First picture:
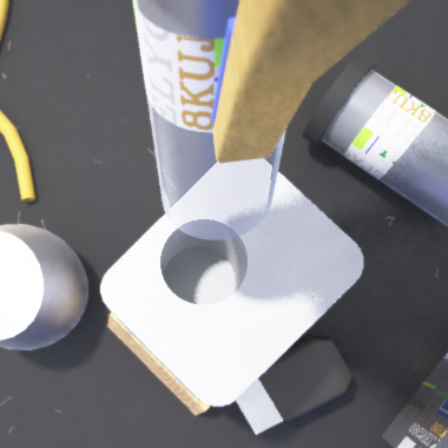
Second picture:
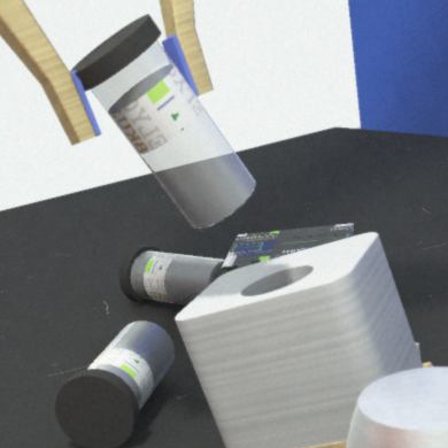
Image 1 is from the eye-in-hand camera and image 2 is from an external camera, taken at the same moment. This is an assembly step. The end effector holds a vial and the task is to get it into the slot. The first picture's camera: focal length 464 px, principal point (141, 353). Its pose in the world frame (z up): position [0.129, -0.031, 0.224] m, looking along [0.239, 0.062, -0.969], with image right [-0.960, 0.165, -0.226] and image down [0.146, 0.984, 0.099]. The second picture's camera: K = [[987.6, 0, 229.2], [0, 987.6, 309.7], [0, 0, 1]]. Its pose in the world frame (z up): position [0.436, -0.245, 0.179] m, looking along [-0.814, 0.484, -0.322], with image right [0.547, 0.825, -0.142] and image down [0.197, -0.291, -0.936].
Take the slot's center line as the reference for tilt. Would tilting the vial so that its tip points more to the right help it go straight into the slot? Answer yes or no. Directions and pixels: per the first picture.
no
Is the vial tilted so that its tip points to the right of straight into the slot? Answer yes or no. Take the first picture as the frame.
yes
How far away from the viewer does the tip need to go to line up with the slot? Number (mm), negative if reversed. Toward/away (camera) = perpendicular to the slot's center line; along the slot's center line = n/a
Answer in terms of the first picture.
-8.6
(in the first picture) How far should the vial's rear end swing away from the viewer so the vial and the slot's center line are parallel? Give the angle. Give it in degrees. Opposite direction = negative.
-15.9
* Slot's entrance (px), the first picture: (203, 261)
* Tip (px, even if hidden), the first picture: (216, 196)
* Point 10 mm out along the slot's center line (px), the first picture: (205, 253)
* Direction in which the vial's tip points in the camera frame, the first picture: [0.14, 0.36, 0.92]
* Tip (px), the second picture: (224, 205)
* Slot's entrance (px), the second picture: (276, 280)
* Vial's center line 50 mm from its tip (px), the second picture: (144, 93)
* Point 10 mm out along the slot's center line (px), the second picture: (267, 256)
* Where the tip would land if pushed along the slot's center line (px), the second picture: (256, 289)
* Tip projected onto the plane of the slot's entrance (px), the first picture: (207, 236)
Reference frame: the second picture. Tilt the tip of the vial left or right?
Left
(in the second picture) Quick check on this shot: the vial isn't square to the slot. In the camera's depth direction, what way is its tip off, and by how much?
Away from the camera, 10.6°
